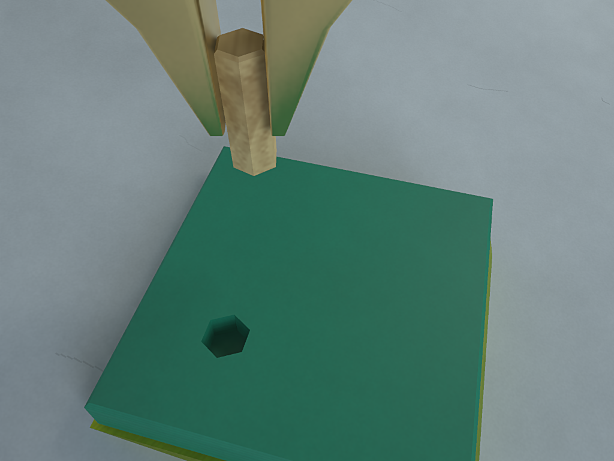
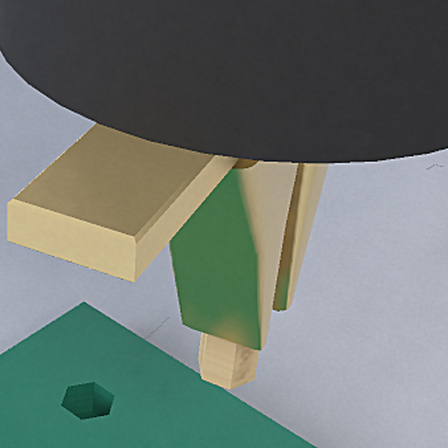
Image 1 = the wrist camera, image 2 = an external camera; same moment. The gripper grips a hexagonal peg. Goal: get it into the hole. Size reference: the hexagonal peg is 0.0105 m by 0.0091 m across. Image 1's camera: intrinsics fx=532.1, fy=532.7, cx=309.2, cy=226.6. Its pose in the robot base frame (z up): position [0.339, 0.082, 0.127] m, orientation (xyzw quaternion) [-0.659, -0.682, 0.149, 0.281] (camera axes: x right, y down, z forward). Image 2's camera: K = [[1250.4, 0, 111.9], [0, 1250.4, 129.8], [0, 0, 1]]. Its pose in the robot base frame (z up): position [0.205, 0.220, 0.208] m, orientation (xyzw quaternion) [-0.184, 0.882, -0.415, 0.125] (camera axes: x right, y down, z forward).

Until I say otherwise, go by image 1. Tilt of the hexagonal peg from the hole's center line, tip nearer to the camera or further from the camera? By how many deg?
0°

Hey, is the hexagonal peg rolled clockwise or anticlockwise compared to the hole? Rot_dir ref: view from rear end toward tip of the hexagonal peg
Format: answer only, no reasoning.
anticlockwise

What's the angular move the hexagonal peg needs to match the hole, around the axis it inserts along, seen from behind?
15 degrees clockwise

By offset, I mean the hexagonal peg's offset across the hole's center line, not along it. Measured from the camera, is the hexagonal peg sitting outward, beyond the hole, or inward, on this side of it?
Outward

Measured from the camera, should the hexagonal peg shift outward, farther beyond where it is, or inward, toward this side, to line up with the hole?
Inward

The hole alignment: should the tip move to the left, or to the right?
left

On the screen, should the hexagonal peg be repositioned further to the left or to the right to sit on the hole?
It should be repositioned further to the left.
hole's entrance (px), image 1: (225, 335)
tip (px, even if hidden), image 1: (255, 160)
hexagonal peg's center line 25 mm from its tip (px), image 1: (243, 62)
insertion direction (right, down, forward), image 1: [-0.01, 0.62, 0.78]
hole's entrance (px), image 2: (88, 400)
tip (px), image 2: (225, 372)
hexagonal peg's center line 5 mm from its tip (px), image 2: (228, 349)
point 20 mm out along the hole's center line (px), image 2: (93, 320)
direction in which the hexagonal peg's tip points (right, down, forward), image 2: [-0.06, 0.87, 0.49]
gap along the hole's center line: 0.0258 m
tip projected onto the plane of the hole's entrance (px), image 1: (262, 233)

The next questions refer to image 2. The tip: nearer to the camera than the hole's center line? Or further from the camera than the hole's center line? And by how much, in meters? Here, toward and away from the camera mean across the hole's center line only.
nearer, 0.0170 m

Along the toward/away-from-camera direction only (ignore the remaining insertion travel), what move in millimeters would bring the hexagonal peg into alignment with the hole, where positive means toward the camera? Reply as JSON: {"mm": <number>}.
{"mm": -17.0}
